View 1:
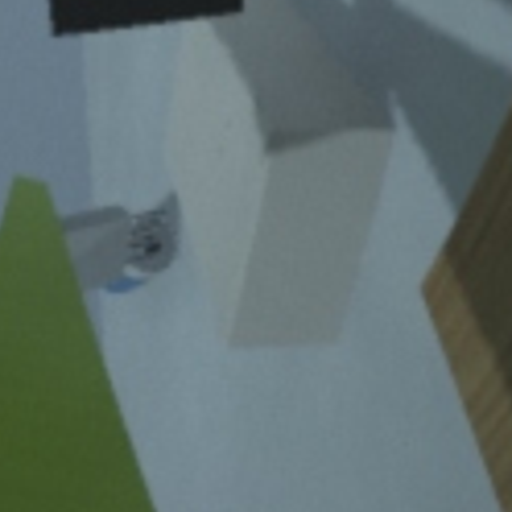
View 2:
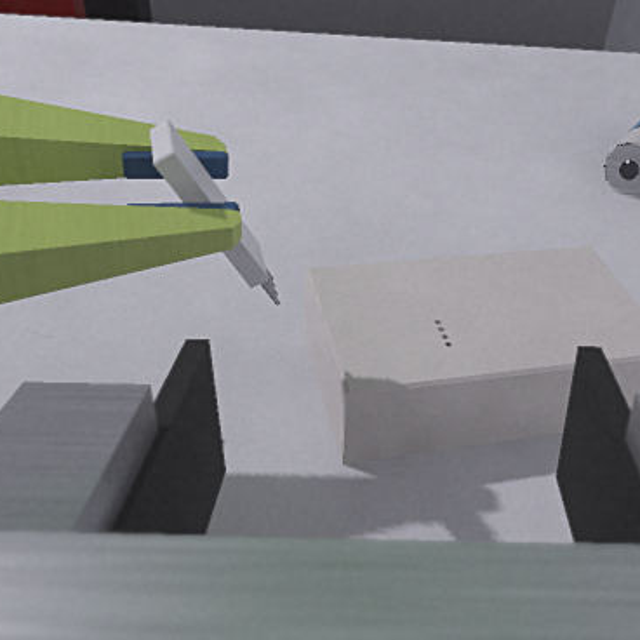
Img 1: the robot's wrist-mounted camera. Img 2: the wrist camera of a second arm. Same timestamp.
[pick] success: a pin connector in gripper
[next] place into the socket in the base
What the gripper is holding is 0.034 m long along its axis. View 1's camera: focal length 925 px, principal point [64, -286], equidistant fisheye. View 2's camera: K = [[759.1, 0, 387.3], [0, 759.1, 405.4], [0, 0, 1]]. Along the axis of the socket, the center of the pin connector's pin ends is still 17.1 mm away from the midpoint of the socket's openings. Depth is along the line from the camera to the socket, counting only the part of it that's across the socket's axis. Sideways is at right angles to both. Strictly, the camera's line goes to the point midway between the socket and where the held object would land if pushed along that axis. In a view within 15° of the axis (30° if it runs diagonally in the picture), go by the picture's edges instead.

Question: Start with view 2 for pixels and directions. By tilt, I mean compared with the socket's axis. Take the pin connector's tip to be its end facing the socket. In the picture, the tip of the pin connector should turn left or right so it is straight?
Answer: left

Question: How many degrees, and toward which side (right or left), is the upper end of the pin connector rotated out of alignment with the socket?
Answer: 28° to the left

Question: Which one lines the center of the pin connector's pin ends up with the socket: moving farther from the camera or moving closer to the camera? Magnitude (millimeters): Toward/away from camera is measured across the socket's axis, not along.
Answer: farther, 13.6 mm

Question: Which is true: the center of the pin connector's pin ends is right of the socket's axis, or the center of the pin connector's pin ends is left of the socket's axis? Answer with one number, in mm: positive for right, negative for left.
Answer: -33.9

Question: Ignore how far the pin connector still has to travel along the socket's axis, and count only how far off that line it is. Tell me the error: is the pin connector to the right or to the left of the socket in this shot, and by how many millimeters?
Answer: To the left, 33.9 millimeters

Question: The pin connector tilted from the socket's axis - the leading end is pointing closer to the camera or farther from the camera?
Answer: farther

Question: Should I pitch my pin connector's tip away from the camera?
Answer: No.
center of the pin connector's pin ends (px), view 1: [159, 232]
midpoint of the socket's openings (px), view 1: [223, 142]
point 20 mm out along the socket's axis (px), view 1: [113, 137]
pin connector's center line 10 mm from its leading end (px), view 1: [100, 248]
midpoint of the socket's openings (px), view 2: [443, 332]
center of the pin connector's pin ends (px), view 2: [274, 290]
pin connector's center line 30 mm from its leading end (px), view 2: [176, 161]
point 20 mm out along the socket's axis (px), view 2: [456, 252]
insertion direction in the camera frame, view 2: [-0.08, 0.72, 0.69]
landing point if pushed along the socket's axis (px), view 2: [276, 361]
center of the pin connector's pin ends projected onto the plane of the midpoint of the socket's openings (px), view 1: [277, 233]
